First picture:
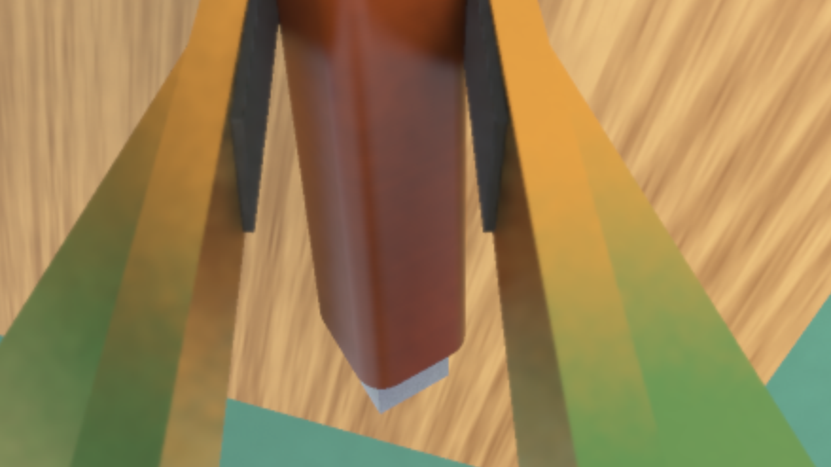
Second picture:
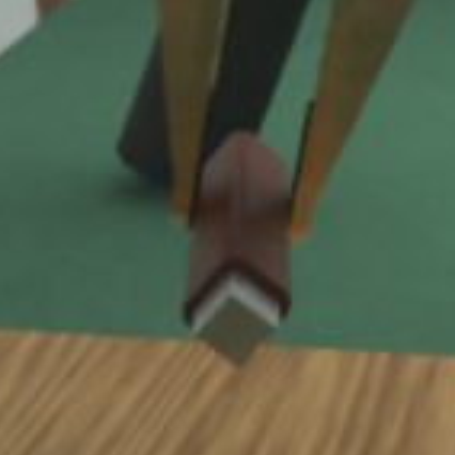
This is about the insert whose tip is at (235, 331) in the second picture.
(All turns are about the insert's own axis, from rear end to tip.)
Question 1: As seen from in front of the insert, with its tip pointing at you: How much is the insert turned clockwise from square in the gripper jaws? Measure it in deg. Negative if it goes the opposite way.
29
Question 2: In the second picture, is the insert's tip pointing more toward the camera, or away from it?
Toward
